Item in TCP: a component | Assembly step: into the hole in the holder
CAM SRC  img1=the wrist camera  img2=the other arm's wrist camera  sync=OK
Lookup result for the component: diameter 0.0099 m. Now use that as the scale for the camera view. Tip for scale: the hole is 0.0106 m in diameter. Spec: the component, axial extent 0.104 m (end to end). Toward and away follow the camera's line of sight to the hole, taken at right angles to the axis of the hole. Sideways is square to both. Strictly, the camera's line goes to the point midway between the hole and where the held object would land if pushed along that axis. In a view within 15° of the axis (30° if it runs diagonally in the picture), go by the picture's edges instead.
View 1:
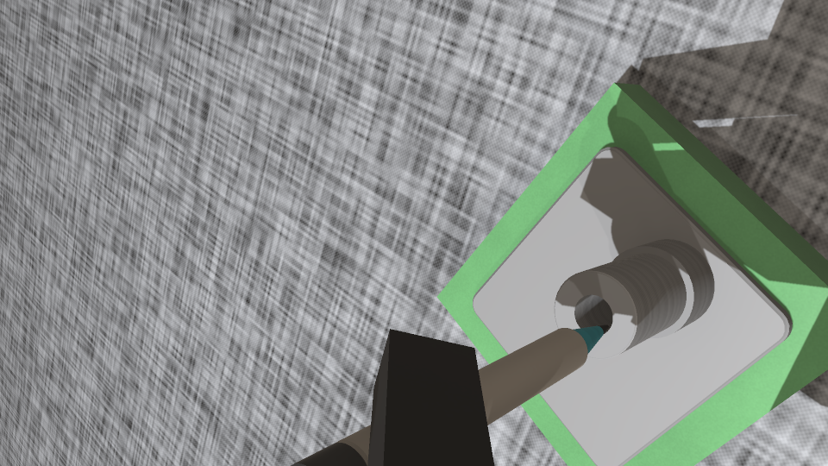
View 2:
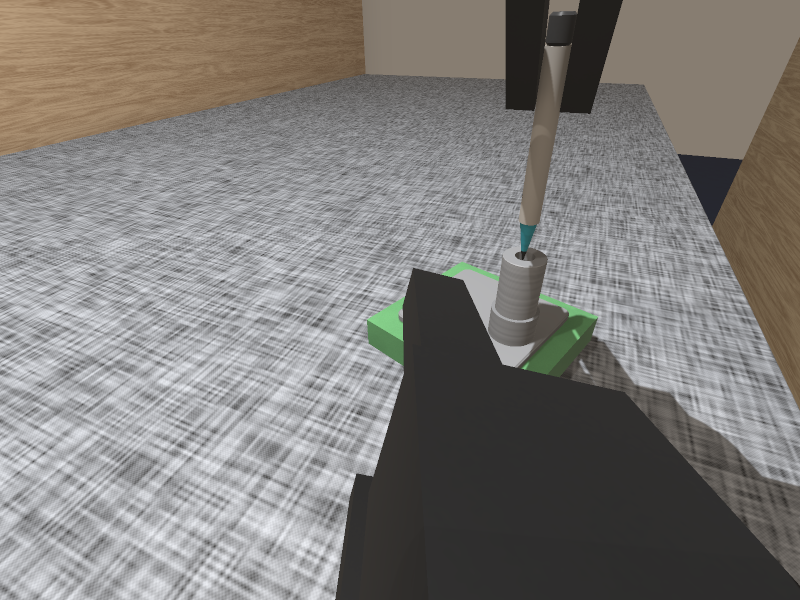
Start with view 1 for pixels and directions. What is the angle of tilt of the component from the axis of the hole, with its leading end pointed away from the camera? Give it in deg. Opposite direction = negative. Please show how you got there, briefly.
Leading end at [606, 326]
50 mm back along its center line: [501, 386]
If it were straight, that would be at [495, 378]
The difference has a component of 2.6 px towards the camera
At about 3.97 px/mm, that's 2.6 / 3.97 = 0.7 mm
Its back end leans asin(0.7 / 50) = 1° that way, so its leading end points away from the camera
Answer: 1
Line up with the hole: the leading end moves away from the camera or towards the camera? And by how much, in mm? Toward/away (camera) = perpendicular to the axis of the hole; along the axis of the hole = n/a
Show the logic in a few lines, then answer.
View 1: leading end at [606, 326], hole at [593, 315]
View 2: leading end at [522, 259], hole at [525, 256]
Let g be the gap along the axis, d the offset away from view 1's camera, and s the offset downward in view 1
s ≈ 3.9 mm
In view 1 it looks -1.8 mm out along the axis: 0.49 g + 0.87 d - 0.02 s = -1.8
In view 2 it looks -1.8 mm out along the axis: 0.89 g + 0.3 d - 0.34 s = -1.8
Solving: g = 0.2 mm, d = -2.1 mm
Answer: away, 2.1 mm
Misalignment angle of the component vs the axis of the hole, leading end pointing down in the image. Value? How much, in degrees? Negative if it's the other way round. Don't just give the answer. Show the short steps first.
Leading end at [606, 326]
50 mm back along its center line: [501, 386]
If it were straight, that would be at [495, 378]
The difference has a component of 9.2 px down in the image
At about 5.16 px/mm, that's 9.2 / 5.16 = 1.8 mm
Its back end leans asin(1.8 / 50) = 2° that way, so its leading end points up in the image
Answer: -2
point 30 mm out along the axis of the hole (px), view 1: [531, 341]
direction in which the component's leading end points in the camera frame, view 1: [0.62, -0.14, 0.77]
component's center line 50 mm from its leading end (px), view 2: [538, 161]
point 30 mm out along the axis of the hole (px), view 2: [535, 201]
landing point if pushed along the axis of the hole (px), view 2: [522, 259]
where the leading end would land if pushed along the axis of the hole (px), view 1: [607, 326]
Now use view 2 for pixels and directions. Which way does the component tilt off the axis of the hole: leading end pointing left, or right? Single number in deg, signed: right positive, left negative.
1
